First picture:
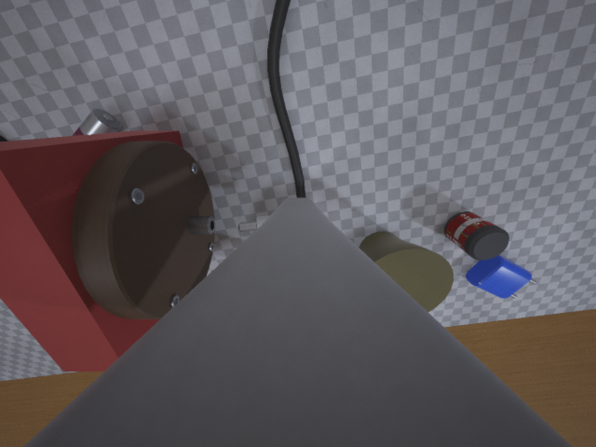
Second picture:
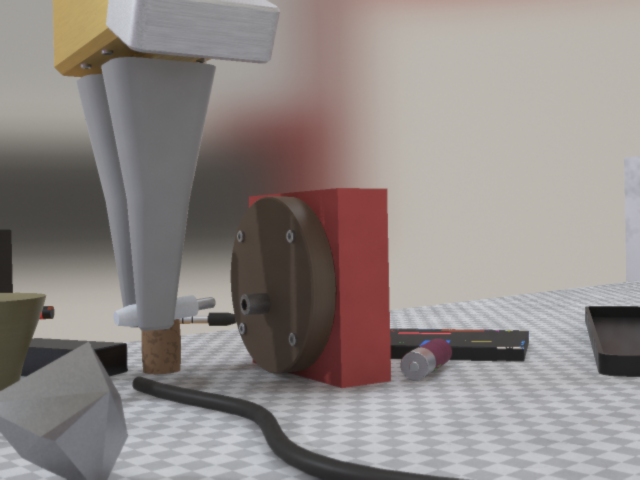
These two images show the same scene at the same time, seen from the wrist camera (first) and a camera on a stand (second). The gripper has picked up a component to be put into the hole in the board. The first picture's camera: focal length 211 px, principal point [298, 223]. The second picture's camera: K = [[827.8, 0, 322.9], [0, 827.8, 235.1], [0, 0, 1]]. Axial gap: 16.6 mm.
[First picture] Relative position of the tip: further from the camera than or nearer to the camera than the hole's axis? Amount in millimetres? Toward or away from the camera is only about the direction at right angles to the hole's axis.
Nearer, 2 mm
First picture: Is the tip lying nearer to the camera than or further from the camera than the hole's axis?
Nearer
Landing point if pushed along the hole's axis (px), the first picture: [210, 227]
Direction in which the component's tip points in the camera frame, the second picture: [0.81, -0.10, 0.58]
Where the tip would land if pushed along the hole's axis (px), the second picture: [244, 299]
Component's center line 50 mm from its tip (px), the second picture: [117, 318]
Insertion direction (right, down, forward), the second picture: [0.85, -0.02, 0.52]
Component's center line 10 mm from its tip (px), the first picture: [256, 225]
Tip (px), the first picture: [239, 227]
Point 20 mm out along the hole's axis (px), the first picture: [246, 225]
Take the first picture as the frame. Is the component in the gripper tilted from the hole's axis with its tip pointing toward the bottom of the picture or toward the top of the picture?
Down
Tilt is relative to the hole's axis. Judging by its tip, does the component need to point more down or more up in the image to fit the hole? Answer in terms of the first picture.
up
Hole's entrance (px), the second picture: [244, 304]
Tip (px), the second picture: [213, 302]
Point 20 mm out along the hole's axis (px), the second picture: [207, 307]
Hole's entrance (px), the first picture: [212, 225]
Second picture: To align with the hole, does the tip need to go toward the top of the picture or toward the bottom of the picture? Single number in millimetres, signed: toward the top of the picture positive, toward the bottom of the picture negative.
-2
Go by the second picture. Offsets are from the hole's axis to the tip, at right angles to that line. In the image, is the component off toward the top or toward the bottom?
Top
